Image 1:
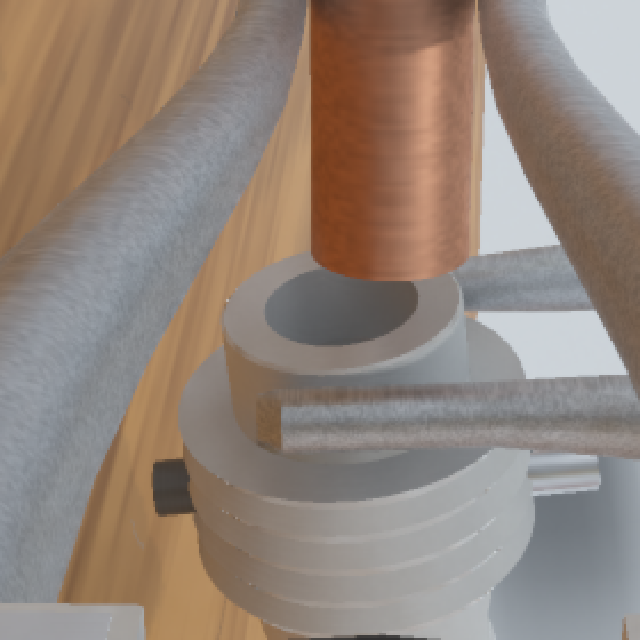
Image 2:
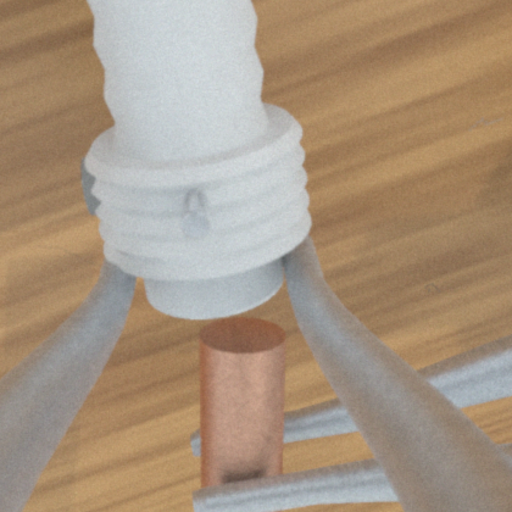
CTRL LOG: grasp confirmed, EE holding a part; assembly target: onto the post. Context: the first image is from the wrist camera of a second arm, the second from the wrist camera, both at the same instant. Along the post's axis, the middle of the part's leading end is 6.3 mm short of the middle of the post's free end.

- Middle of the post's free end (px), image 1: (390,250)
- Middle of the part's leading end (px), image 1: (341,303)
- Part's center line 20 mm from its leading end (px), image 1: (363,496)
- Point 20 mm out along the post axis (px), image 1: (387,472)
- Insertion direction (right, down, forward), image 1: [0.01, -0.96, -0.27]
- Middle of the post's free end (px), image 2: (242,334)
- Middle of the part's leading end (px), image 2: (215,285)
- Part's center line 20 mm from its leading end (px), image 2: (195,158)
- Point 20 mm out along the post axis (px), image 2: (243,204)
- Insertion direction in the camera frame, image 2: [0.00, 0.93, 0.38]
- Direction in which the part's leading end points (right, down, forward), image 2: [0.14, 0.87, 0.47]
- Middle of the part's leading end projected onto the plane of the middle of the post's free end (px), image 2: (215,324)
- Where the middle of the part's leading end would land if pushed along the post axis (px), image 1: (341,233)

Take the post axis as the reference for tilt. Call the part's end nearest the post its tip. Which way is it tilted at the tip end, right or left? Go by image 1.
left

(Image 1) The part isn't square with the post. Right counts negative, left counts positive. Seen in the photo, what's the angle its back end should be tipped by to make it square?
5.7°

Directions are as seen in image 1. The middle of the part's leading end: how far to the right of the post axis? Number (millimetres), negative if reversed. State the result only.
-4.0

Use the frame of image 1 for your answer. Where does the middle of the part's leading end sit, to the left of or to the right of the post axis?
Left

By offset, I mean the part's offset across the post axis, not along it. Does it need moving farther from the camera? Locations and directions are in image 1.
No.

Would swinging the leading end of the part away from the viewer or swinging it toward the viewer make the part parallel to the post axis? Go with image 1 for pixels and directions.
Away

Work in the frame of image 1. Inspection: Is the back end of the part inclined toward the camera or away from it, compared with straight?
The back end is inclined 7.8° away from the camera.

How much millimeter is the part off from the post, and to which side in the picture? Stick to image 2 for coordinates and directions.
4.1 mm to the left

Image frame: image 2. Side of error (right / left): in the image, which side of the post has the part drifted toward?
Left

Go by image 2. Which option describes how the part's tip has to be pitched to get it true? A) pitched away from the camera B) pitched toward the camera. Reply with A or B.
B

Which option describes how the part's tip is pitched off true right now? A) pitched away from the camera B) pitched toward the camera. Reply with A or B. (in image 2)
A
